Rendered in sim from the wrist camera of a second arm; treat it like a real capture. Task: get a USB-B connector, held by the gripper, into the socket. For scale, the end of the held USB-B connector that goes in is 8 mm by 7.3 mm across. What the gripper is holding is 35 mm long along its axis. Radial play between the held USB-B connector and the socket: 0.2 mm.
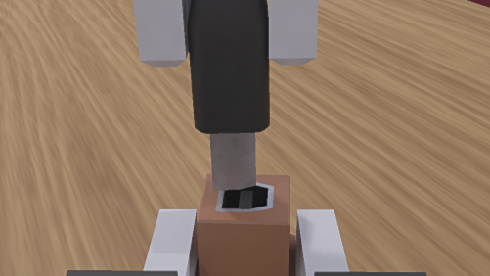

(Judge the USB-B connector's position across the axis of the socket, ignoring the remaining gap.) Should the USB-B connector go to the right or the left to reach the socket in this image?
The right

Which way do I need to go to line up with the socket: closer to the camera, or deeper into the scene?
Closer to the camera.

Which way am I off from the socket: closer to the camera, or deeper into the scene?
Deeper into the scene.

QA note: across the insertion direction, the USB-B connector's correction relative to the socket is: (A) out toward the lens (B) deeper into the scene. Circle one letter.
A
